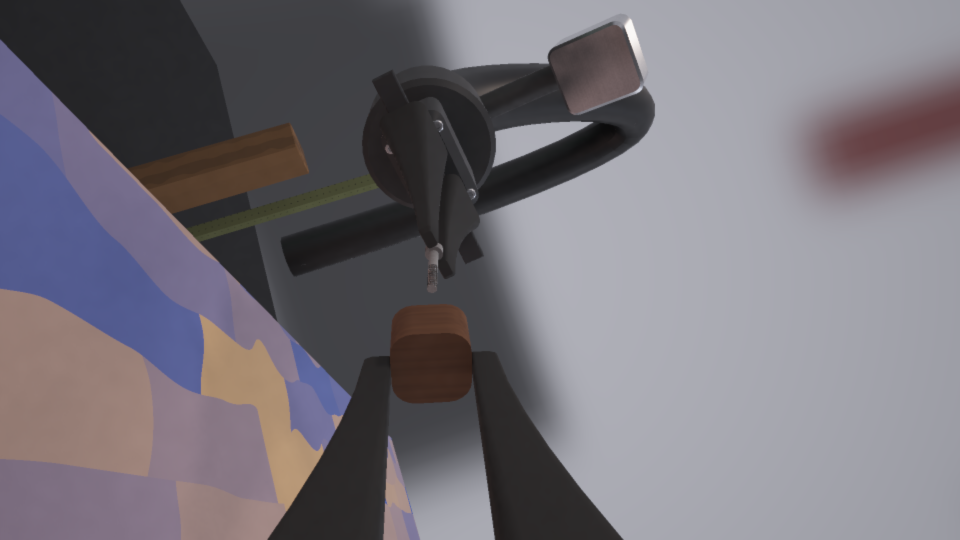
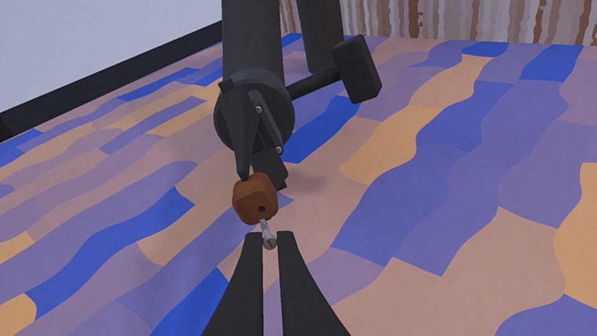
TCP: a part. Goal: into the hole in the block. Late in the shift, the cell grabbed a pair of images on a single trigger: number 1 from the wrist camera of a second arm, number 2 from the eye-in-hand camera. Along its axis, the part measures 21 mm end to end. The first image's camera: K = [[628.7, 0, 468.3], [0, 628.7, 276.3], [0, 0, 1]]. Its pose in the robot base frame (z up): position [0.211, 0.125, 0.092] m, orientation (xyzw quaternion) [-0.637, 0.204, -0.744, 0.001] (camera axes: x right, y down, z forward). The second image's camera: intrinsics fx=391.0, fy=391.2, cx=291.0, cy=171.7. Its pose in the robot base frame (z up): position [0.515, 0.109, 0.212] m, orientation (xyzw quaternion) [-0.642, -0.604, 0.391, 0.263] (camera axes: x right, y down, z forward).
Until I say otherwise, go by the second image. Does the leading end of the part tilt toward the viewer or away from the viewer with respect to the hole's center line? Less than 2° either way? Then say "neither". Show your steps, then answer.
If it were straight, the part would be seen about 32° from end-on
It's seen about 25° from end-on
Its tail end leans 32 - 25 = 7° toward the viewer, so its leading end points away from the viewer
=> away
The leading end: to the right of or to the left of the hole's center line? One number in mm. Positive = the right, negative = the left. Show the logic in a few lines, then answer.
Leading end at [262, 221], hole at [261, 209]
Gap along the axis ≈ 18.0 mm
Pushed straight in, it lands at [262, 202]
Its miss has a component of 0.6 px to the right
Scale that way ≈ 2.06 px/mm
Offset = 0.6 / 2.06 = 0.3 mm
=> 0.3
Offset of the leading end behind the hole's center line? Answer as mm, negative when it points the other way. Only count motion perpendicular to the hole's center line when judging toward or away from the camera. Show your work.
The second image: leading end at [262, 221], hole at [261, 209]
The first image: leading end at [431, 289], hole at [421, 326]
Let g be the gap along the axis, d the offset away from the second image's camera, and s the offset to the right in the second image
s ≈ 0.3 mm
In the second image it looks 5.6 mm out along the axis: 0.5 g + 0.87 d = 5.6
In the first image it looks 10.8 mm out along the axis: 0.51 g - 0.37 d + 0.78 s = 10.8
Solving: g = 17.9 mm, d = -3.9 mm
=> -3.9
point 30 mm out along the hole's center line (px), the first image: [420, 277]
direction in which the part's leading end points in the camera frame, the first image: [0.02, 0.58, -0.82]
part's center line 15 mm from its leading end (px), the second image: [267, 236]
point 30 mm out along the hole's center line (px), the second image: [263, 244]
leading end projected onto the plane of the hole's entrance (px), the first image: [433, 319]
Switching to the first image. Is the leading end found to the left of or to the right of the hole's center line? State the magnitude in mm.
right, 3.4 mm
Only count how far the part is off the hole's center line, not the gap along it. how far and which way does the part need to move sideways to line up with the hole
3.4 mm left
